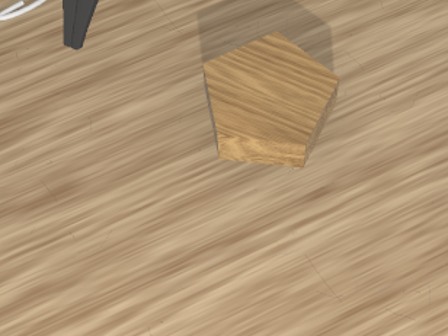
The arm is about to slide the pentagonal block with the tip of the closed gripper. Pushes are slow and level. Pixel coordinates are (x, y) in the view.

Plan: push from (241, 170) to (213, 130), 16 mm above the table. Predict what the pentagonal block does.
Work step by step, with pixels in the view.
In the view, it goes mostly up.
The center of mass is at (268, 102).
The push's line passes left of the center of mass.
Pushing up, left of the center of mass, turns it clockwise.
Answer: It slides, and turns clockwise by about 25° (seen from above).
